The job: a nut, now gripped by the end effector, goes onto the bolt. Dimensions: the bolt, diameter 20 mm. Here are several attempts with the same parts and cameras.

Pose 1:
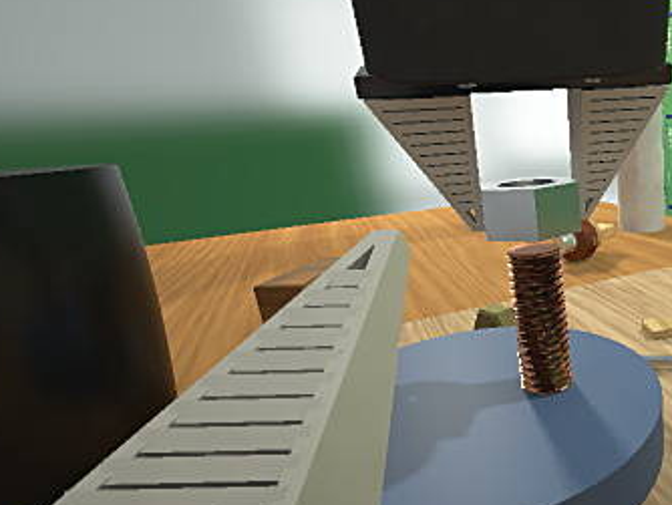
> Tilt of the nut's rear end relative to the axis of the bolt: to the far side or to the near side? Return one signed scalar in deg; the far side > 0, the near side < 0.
0
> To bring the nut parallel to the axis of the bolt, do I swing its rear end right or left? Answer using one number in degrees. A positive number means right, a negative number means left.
0

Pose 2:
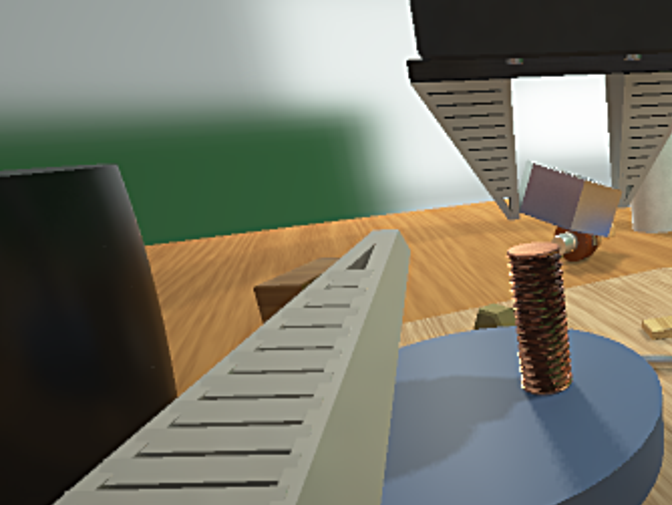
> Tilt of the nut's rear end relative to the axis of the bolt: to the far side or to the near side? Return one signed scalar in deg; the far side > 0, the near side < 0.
3
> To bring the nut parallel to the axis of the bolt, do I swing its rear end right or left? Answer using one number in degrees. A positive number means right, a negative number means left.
-21

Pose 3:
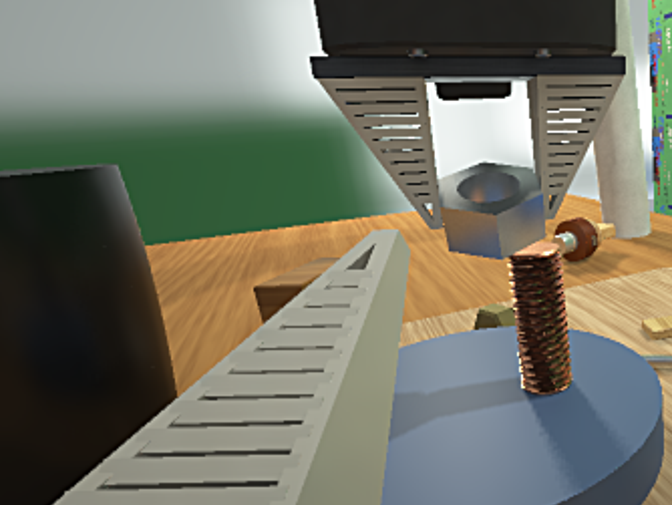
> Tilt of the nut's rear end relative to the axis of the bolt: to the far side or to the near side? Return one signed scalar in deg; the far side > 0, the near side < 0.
-22

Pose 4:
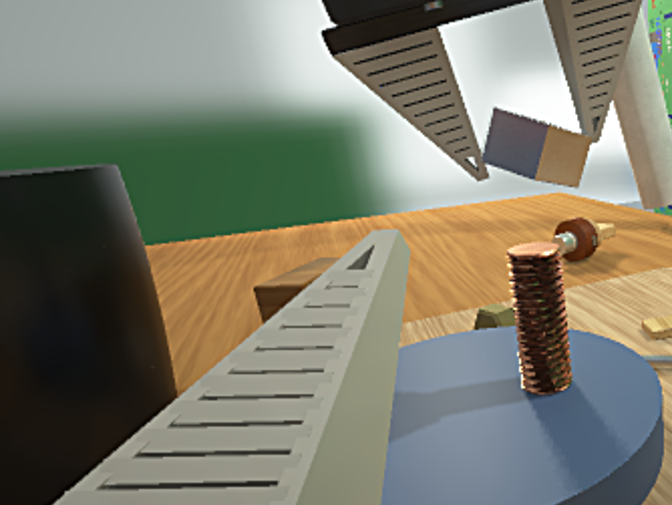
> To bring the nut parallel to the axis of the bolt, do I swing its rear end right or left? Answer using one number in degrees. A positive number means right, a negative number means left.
-20

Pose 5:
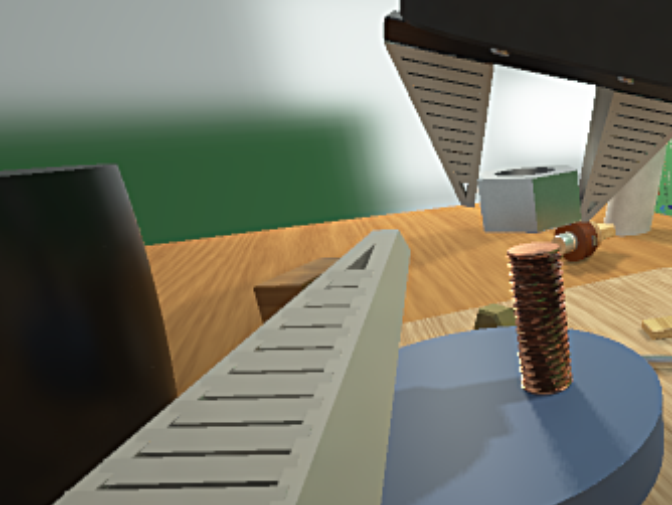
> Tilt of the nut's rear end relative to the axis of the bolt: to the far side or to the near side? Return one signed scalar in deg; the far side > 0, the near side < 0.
-2
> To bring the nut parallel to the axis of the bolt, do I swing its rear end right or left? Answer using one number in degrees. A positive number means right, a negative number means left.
0

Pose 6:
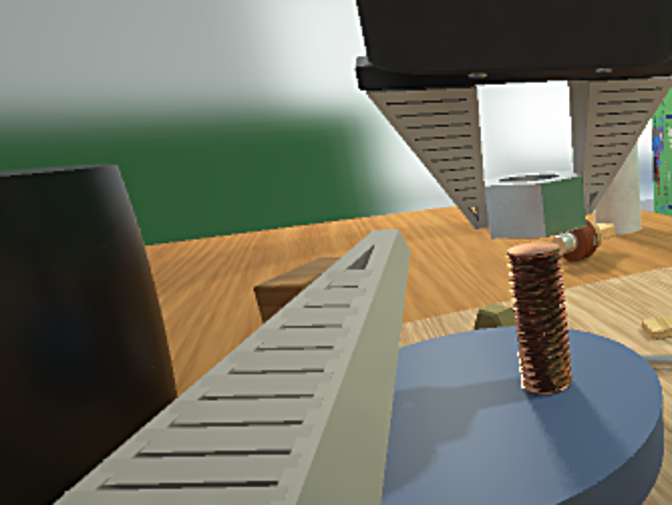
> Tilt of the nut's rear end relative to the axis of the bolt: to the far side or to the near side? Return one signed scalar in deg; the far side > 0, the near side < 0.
0
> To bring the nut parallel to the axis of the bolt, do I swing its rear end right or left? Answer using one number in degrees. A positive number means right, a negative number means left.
0

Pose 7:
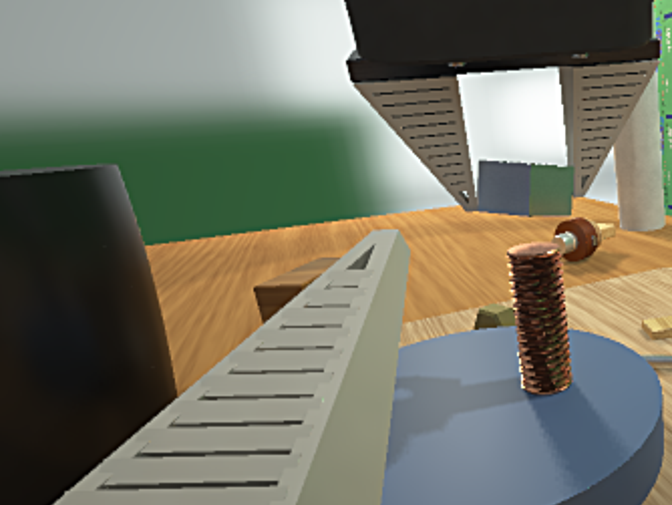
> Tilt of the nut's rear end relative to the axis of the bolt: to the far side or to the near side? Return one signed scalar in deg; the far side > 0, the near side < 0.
4
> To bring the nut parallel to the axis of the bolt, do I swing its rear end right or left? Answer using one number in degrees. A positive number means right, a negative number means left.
-8

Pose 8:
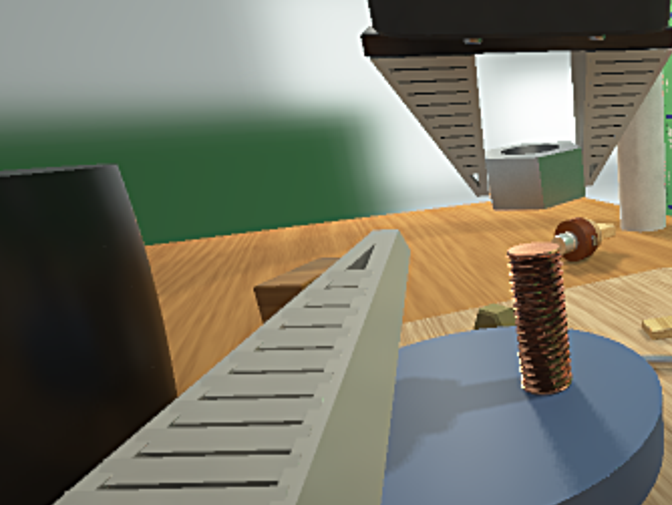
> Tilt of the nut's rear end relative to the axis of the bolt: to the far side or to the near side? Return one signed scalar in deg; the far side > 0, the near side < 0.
-6
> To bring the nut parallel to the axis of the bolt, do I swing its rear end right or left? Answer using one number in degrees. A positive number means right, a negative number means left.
2
